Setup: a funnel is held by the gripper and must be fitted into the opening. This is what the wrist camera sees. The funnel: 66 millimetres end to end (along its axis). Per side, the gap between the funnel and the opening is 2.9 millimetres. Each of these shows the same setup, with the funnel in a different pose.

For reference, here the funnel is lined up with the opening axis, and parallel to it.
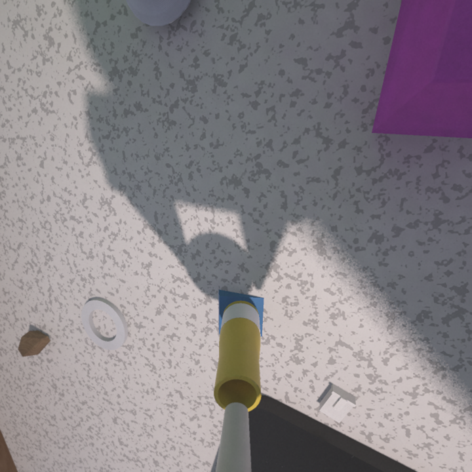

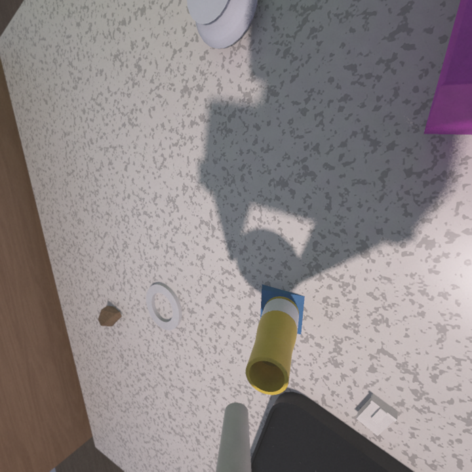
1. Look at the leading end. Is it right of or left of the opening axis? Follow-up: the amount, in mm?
left, 9.7 mm

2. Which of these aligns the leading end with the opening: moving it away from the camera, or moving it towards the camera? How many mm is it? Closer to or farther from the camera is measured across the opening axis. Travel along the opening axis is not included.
towards, 2.5 mm
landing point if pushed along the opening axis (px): (248, 373)
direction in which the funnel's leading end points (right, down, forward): [0.05, -0.26, 0.96]
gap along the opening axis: 24.7 mm

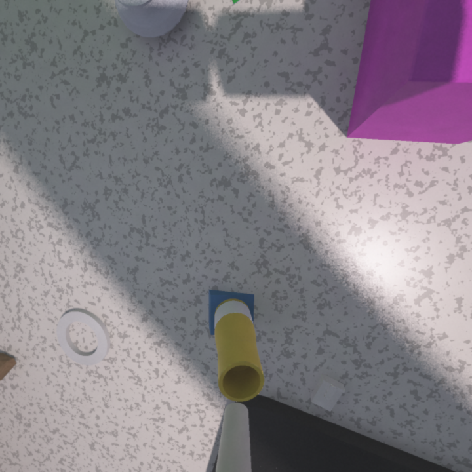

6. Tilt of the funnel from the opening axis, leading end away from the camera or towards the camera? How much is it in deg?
towards, 3.1°

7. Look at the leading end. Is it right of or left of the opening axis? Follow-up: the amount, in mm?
left, 4.1 mm

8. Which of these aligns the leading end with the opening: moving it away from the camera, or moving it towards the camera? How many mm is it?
towards, 4.4 mm
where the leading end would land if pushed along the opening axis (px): (234, 390)
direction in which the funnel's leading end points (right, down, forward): [0.05, -0.26, 0.96]
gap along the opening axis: 12.6 mm

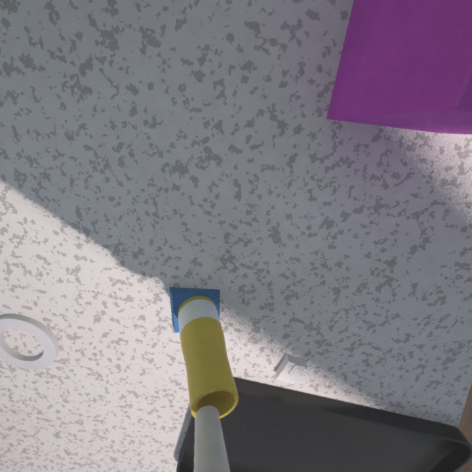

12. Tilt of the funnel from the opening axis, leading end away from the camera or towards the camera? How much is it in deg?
away, 13.8°

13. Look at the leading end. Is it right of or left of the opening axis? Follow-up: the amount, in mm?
left, 4.7 mm

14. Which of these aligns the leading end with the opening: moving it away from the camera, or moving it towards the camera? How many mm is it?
away, 0.7 mm
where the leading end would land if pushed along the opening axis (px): (205, 407)
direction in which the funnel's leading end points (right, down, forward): [-0.18, -0.17, 0.97]
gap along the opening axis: 4.2 mm

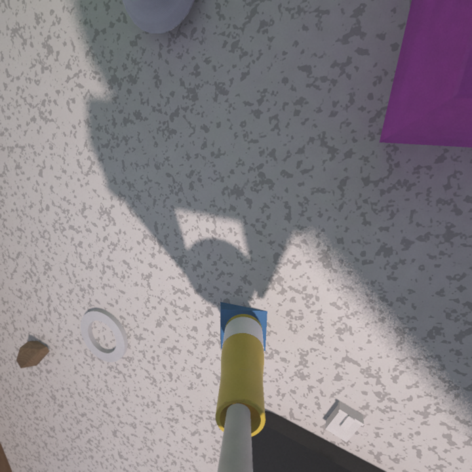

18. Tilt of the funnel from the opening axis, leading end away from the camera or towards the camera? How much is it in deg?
away, 0.7°

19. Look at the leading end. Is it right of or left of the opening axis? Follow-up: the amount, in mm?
left, 0.9 mm

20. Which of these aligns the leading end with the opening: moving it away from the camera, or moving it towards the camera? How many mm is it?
away, 4.8 mm
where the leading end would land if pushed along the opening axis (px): (238, 411)
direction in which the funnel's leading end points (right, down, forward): [0.06, -0.24, 0.97]
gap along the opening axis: 0.9 mm

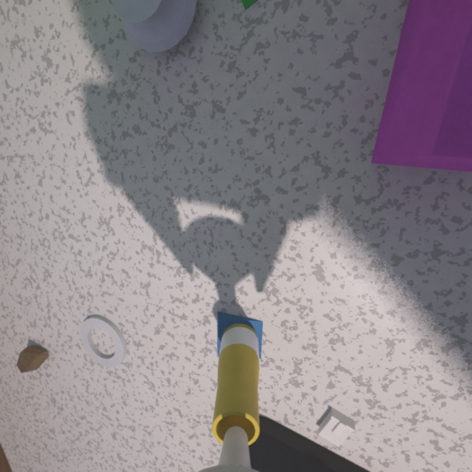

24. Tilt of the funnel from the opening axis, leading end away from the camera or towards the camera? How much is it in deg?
away, 26.6°

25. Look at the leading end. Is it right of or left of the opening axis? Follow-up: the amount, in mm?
right, 0.4 mm

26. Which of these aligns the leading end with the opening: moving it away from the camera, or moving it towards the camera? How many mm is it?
away, 3.8 mm
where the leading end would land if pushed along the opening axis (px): (236, 424)
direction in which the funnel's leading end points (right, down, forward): [0.03, 0.20, 0.98]
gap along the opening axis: 7.2 mm

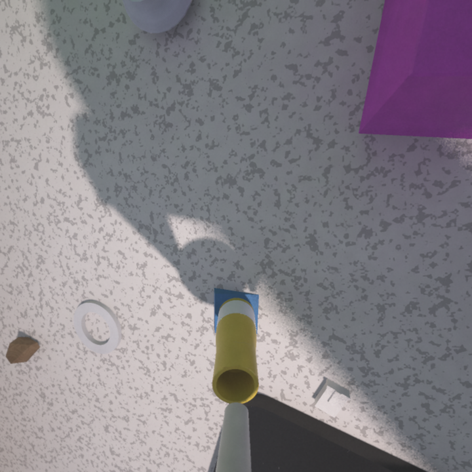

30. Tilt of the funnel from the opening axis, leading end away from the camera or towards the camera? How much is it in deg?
towards, 2.2°

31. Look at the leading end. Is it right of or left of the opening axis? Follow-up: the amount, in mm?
right, 0.6 mm

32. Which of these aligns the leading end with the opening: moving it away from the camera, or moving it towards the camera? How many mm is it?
towards, 3.5 mm
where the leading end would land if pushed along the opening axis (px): (236, 391)
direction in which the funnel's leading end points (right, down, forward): [0.05, -0.26, 0.96]
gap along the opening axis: 11.9 mm

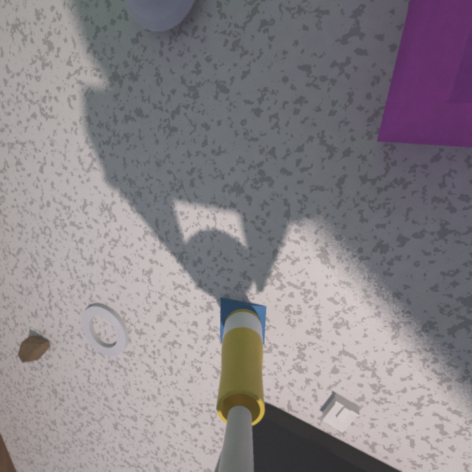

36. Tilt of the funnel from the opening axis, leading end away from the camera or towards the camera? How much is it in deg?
away, 4.4°

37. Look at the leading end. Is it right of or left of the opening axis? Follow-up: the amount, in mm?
left, 0.2 mm

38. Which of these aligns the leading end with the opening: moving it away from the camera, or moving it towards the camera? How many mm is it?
away, 2.8 mm
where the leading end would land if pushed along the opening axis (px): (240, 405)
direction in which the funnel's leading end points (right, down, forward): [0.07, -0.19, 0.98]
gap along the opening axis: 5.7 mm
